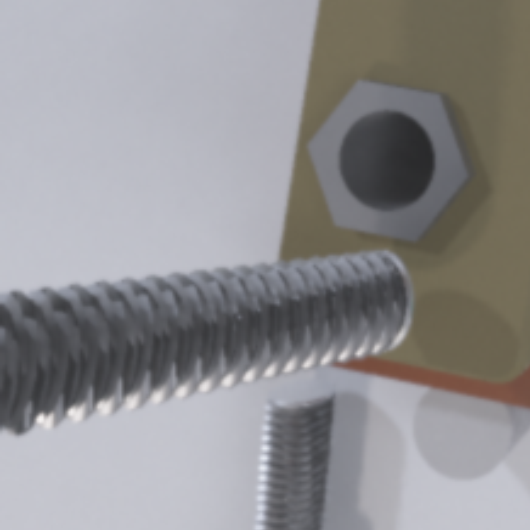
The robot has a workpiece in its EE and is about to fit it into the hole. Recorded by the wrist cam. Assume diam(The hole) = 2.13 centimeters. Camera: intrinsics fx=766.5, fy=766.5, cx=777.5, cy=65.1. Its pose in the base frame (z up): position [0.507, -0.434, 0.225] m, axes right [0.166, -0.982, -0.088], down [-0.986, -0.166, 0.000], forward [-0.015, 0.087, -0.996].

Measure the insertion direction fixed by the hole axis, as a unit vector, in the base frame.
[0.00, 0.00, -1.00]
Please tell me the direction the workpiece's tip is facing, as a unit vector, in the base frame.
[-0.03, -0.43, -0.90]
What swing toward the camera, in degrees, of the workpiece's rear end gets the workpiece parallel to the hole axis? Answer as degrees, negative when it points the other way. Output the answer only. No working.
+22
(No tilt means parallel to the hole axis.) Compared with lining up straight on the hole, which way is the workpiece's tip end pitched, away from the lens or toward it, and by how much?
Toward the lens, 22°
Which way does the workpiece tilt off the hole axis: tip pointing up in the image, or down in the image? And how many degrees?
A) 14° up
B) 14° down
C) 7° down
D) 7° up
B
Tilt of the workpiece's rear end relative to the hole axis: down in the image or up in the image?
up
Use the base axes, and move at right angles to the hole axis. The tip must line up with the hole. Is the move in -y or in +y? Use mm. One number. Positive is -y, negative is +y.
-8.8
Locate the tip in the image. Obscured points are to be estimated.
(385, 300)
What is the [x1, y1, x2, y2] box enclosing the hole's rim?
[338, 109, 435, 211]
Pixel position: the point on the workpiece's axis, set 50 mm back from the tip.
(57, 355)
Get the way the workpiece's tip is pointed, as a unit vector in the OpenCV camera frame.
[0.50, 0.11, 0.86]
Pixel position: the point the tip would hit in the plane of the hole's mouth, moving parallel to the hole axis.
(406, 289)
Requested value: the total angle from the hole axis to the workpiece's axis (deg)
26°
